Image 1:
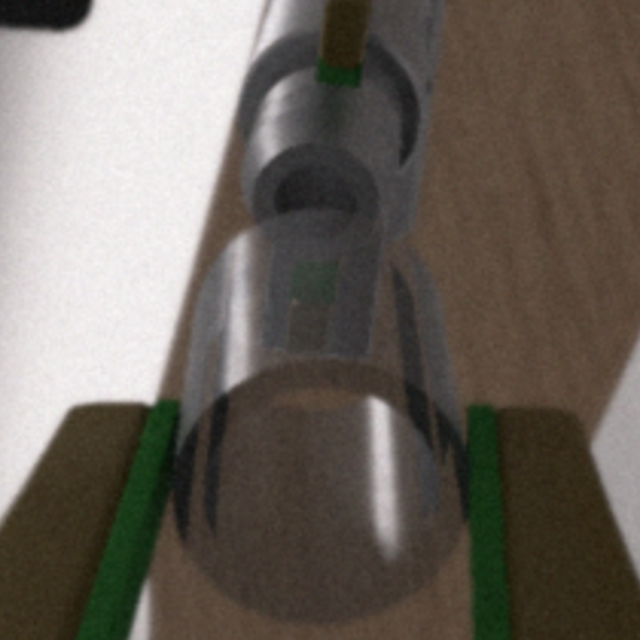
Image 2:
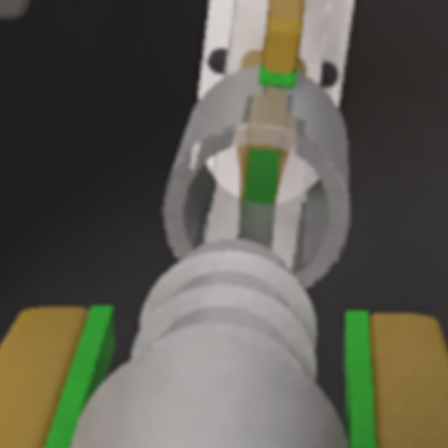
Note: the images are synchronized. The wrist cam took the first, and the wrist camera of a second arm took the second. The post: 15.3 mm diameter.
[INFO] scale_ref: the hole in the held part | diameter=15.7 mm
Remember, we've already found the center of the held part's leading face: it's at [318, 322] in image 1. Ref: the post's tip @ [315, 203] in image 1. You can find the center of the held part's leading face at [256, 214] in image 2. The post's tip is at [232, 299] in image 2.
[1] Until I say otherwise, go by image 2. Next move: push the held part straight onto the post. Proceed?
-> No. Tilt the held part's back end 4° nearer to the camera, pivoting on its leading end. Shift the held part 1.3 mm to the left and 1.8 mm nearer to the camera. Then slide it straight on.
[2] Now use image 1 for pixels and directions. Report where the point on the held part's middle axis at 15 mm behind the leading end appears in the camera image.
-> [320, 412]
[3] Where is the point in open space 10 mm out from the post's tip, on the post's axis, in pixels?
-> [308, 243]
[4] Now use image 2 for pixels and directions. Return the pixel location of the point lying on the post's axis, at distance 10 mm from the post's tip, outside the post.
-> [239, 252]
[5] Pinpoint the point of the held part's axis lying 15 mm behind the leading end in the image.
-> [262, 171]
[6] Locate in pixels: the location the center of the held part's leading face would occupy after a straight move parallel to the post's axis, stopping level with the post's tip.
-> [244, 318]
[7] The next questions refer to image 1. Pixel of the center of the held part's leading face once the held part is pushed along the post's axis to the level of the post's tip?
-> [334, 216]
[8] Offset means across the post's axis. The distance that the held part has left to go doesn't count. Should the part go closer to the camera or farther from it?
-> Closer
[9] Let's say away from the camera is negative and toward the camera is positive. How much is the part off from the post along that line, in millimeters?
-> -1.0 mm
